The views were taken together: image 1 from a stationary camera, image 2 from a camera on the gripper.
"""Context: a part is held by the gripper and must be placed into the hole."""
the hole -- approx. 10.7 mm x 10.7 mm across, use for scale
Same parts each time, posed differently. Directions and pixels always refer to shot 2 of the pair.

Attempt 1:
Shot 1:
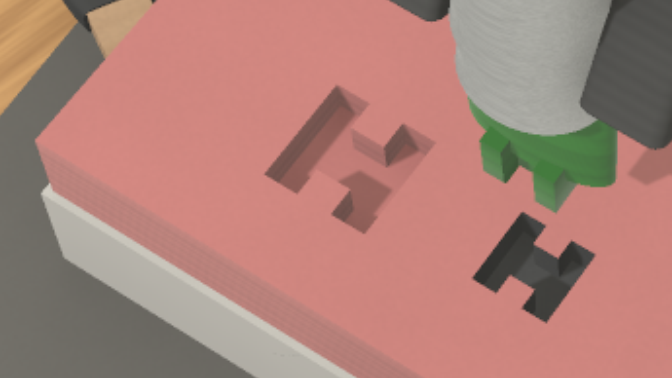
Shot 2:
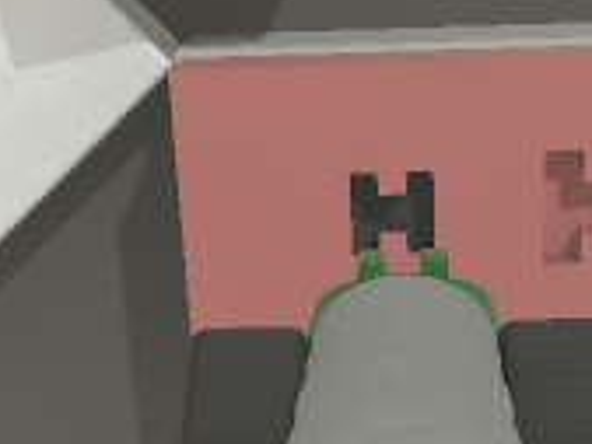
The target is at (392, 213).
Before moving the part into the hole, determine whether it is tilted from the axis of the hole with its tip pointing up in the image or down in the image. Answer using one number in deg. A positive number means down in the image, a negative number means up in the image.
2
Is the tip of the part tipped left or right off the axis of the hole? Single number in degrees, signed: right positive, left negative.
1
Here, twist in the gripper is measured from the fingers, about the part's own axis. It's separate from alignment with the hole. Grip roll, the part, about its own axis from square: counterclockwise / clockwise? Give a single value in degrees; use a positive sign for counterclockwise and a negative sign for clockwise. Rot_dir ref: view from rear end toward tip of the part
0
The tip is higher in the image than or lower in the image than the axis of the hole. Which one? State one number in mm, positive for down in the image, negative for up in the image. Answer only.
4.7

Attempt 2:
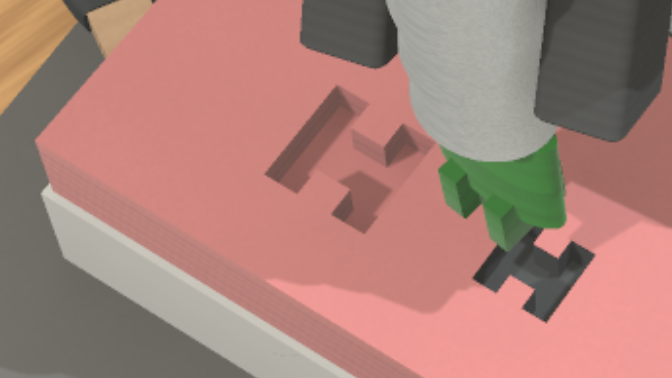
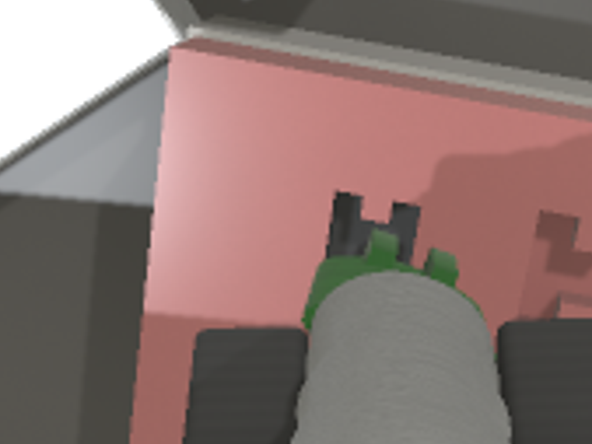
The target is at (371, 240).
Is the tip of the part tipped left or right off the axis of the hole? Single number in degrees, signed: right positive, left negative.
-5
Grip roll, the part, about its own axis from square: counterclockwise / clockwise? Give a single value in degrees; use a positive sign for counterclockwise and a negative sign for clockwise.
-20
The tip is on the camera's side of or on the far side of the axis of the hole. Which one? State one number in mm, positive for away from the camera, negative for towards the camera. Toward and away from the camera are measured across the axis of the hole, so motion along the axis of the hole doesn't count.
0.8

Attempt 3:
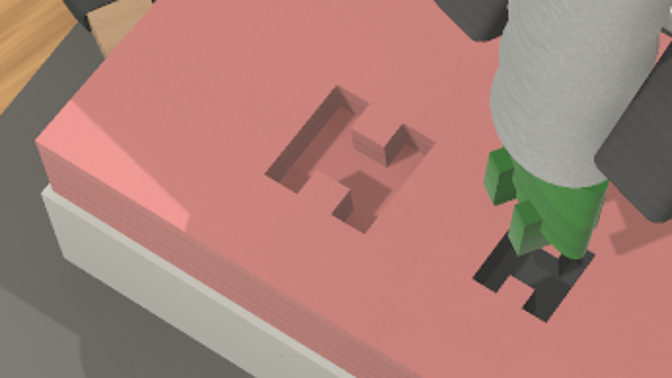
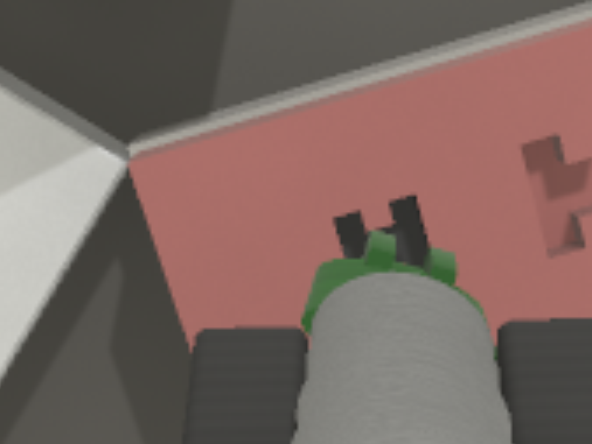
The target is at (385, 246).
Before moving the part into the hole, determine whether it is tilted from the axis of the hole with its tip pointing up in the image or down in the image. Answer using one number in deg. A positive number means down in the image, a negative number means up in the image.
-5
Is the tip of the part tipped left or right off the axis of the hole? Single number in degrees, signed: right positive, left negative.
5
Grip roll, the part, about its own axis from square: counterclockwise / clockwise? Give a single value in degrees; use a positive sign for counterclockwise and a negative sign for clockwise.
-18
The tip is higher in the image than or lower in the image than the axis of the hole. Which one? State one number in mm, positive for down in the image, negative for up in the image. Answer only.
1.7

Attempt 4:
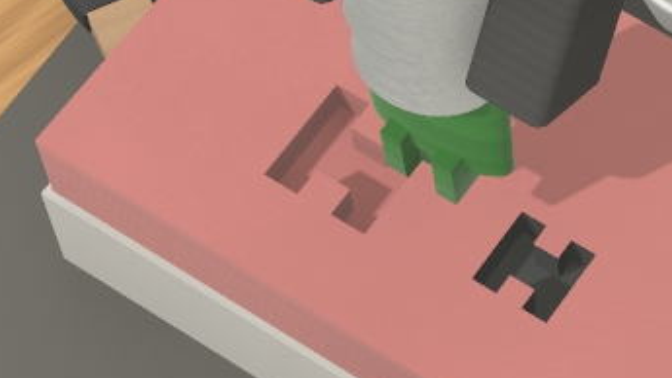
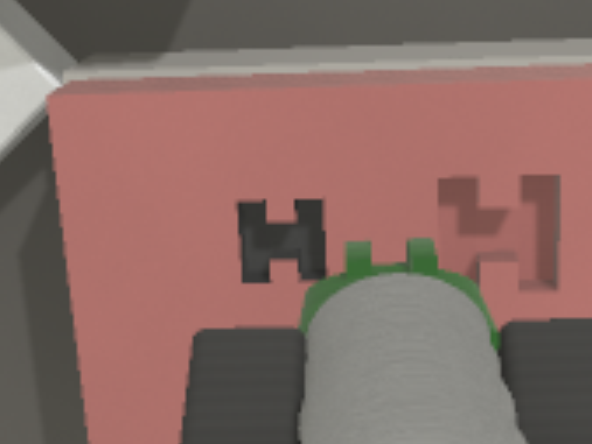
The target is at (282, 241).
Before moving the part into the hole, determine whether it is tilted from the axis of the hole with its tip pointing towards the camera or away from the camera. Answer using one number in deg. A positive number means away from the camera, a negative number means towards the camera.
0
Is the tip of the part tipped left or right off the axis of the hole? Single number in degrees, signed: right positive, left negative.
-2
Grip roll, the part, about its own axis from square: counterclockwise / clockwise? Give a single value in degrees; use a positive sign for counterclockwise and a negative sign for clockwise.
0
